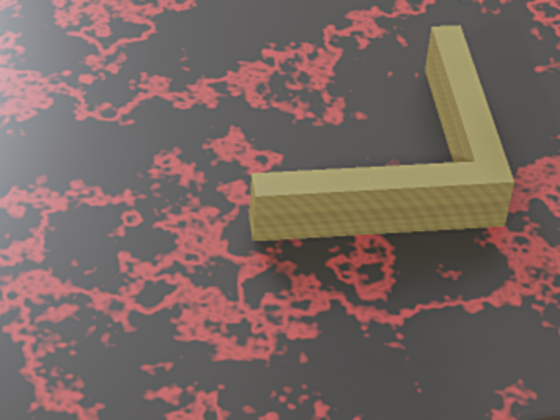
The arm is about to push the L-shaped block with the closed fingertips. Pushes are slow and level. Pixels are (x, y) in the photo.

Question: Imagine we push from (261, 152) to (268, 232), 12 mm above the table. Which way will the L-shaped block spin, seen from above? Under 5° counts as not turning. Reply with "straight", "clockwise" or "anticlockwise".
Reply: anticlockwise

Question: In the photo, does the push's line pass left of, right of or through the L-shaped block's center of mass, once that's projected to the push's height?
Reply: Left of it
